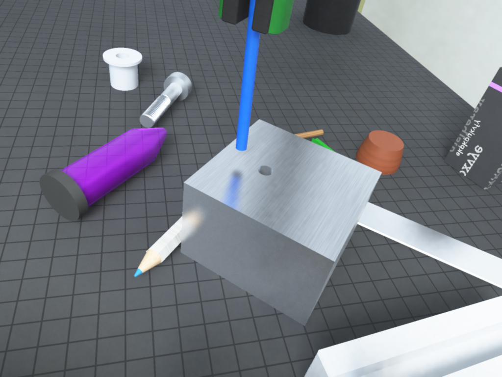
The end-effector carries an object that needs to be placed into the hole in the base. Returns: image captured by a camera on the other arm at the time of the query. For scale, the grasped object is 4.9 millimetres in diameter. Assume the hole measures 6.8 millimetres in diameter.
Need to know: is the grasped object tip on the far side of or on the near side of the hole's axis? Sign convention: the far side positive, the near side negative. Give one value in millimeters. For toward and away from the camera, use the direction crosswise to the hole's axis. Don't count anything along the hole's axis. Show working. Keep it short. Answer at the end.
Leading end at (241, 147), hole at (265, 170)
Gap along the axis ≈ 7.4 mm
Pushed straight in, it lands at (239, 161)
Its miss has a component of 4.0 px to the far side
Scale that way ≈ 1.4 px/mm
Offset = 4.0 / 1.4 = 2.9 mm
Answer: +2.9

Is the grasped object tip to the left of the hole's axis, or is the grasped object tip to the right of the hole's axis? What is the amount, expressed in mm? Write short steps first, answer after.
Leading end at (241, 147), hole at (265, 170)
Gap along the axis ≈ 7.4 mm
Pushed straight in, it lands at (239, 161)
Its miss has a component of 27.5 px left
Scale that way ≈ 2.28 px/mm
Offset = 27.5 / 2.28 = 12.1 mm
Answer: Left, 12.1 mm

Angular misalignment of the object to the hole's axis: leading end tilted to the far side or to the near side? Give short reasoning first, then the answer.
Leading end at (241, 147)
30 mm back along its center line: (248, 80)
If it were straight, that would be at (251, 84)
The difference has a component of 3.4 px to the far side
At about 1.21 px/mm, that's 3.4 / 1.21 = 2.8 mm
Its top leans asin(2.8 / 30) = 5° that way, so its leading end points to the near side
Answer: Near side

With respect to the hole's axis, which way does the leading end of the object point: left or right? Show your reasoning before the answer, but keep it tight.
Leading end at (241, 147)
30 mm back along its center line: (248, 80)
If it were straight, that would be at (251, 84)
The difference has a component of 3.9 px left
At about 2.61 px/mm, that's 3.9 / 2.61 = 1.5 mm
Its top leans asin(1.5 / 30) = 3° that way, so its leading end points right
Answer: Right
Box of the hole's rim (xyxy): [257, 165, 272, 175]
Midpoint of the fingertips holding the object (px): (253, 21)
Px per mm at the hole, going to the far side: 1.4
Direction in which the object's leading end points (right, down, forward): [-0.10, 0.81, 0.58]
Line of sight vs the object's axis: 60 degrees
